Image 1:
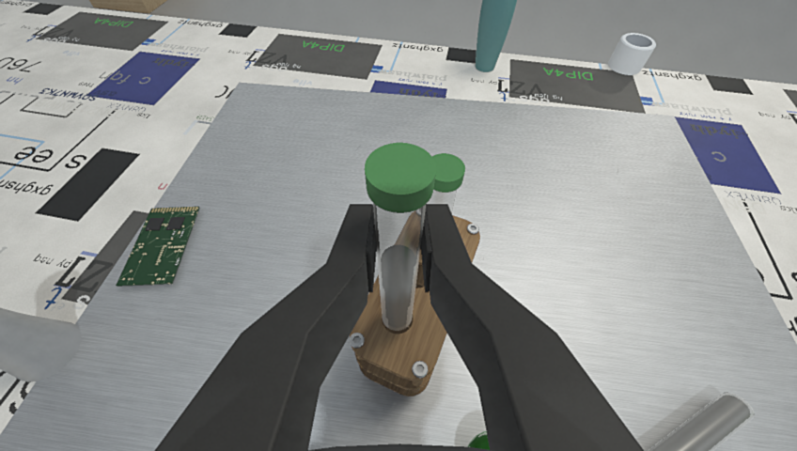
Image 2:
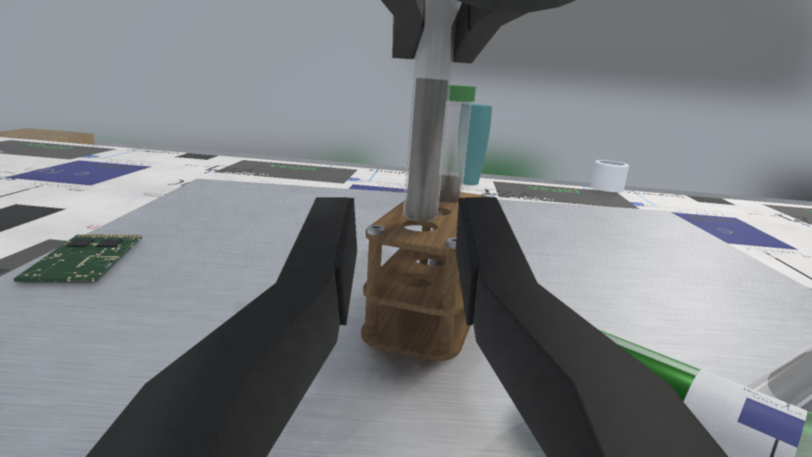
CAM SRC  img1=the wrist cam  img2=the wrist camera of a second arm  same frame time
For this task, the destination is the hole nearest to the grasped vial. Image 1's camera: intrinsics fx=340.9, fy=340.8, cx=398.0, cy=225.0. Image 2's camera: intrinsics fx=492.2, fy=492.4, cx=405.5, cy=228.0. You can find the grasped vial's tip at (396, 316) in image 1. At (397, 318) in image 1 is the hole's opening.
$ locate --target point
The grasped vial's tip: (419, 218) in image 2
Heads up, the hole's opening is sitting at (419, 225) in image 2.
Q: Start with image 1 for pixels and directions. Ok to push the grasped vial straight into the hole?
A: Yes. It's lined up and straight, so guide it straight in.
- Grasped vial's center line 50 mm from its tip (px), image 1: (398, 262)
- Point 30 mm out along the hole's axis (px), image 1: (397, 290)
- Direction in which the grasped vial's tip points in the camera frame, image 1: [-0.01, 0.57, 0.82]
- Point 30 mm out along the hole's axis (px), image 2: (426, 148)
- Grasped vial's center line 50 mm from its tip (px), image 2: (431, 84)
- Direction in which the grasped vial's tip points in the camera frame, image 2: [-0.08, 0.95, 0.30]
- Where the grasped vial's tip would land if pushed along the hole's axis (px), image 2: (419, 225)
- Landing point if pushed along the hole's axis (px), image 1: (396, 318)
